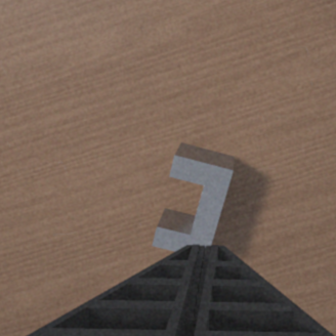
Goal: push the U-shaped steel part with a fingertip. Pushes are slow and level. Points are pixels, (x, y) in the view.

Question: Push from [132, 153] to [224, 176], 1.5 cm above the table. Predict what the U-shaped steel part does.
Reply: It slides, and turns clockwise by about 50° (seen from above).
